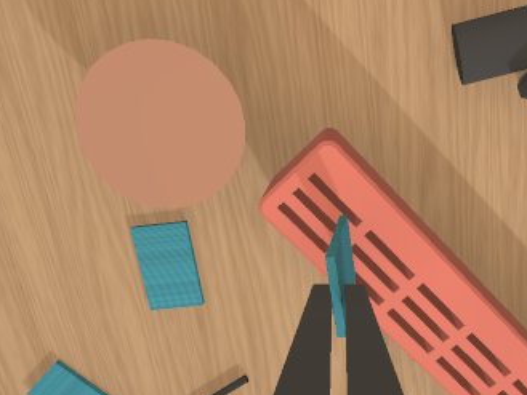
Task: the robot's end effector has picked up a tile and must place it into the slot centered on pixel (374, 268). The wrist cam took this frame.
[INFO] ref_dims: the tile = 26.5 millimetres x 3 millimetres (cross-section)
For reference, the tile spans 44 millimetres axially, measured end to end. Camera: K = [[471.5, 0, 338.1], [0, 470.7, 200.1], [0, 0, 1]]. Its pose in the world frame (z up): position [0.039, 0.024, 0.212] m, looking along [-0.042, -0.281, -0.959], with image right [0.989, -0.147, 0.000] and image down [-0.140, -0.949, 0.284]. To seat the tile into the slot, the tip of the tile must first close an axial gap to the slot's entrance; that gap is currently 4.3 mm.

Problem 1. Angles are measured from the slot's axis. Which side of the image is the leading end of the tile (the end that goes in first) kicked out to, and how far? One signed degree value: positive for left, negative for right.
-6°
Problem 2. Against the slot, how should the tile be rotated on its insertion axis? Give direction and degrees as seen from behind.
Anticlockwise 36°
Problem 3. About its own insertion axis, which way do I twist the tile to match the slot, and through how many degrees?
Counterclockwise, through 36 degrees.
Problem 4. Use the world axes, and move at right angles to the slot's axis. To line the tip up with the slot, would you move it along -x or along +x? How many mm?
+x, 9 mm
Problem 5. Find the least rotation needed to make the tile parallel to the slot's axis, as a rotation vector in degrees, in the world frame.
[2, 6, 0]
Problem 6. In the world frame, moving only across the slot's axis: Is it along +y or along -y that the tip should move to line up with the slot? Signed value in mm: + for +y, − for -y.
-13
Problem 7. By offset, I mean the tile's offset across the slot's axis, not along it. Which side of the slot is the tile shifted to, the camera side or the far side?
The camera side, 12 mm.
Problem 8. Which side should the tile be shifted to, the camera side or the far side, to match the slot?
The far side, 12 mm.
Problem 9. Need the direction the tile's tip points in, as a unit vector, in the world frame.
[0.10, -0.04, -0.99]
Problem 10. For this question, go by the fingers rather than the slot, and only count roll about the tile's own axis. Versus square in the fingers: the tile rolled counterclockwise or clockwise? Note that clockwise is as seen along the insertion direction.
Counterclockwise
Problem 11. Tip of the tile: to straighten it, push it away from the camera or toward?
Toward
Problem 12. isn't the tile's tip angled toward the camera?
no
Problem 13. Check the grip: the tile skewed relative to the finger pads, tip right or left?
Right
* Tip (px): (348, 247)
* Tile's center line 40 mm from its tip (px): (337, 292)
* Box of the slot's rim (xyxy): [348, 243, 400, 293]
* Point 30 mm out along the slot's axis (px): (381, 305)
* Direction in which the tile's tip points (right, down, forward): [0.10, -0.26, 0.96]
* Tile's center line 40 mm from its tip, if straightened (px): (350, 296)
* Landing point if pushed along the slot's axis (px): (347, 243)
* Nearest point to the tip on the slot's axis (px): (375, 273)
